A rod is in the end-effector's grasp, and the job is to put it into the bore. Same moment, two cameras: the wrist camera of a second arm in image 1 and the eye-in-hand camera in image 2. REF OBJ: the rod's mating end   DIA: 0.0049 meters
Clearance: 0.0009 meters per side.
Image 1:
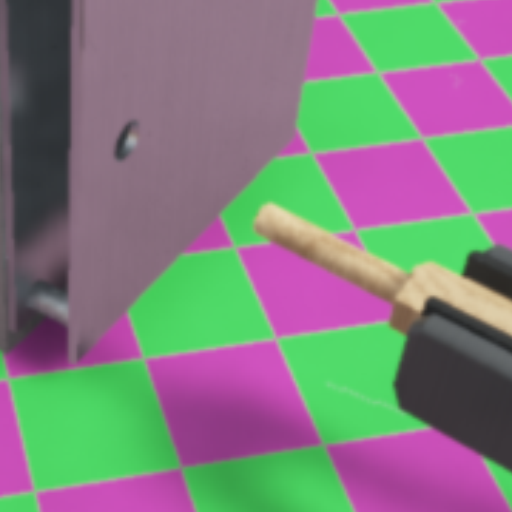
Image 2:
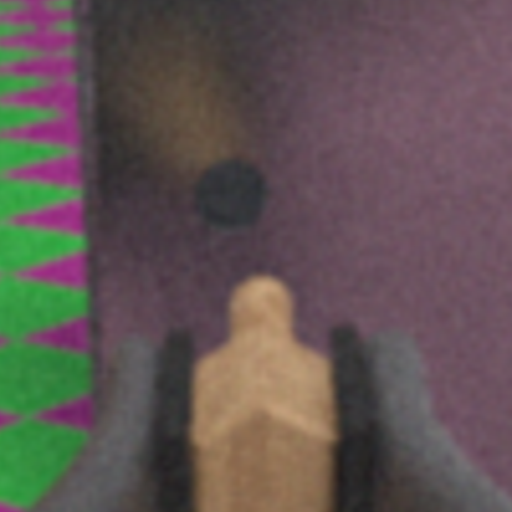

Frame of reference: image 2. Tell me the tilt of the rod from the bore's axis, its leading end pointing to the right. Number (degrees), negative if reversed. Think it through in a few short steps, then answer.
Leading end at [261, 306]
30 mm back along its center line: [264, 423]
If it were straight, that would be at [298, 424]
The difference has a component of 33.7 px to the left
At about 14.32 px/mm, that's 33.7 / 14.32 = 2.4 mm
Its back end leans asin(2.4 / 30) = 5° that way, so its leading end points to the right
Final answer: 5
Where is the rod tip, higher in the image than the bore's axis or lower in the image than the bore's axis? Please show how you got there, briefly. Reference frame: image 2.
Leading end at [261, 306], bore at [231, 195]
Gap along the axis ≈ 23.3 mm
Pushed straight in, it lands at [238, 235]
Its miss has a component of 39.9 px toward the bottom of the picture
Scale that way ≈ 10.81 px/mm
Offset = 39.9 / 10.81 = 3.7 mm
Final answer: Lower
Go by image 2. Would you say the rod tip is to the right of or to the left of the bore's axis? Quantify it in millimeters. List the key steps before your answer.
Leading end at [261, 306], bore at [231, 195]
Gap along the axis ≈ 23.3 mm
Pushed straight in, it lands at [238, 235]
Its miss has a component of 7.7 px to the right
Scale that way ≈ 11.1 px/mm
Offset = 7.7 / 11.1 = 0.7 mm
Final answer: 0.7 mm right
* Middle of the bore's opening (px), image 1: [127, 140]
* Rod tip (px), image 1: [261, 217]
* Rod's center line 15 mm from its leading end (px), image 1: [351, 264]
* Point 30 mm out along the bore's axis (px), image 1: [304, 219]
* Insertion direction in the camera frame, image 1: [-0.79, -0.41, 0.45]
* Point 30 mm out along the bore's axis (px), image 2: [260, 284]
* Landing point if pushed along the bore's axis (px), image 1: [128, 158]
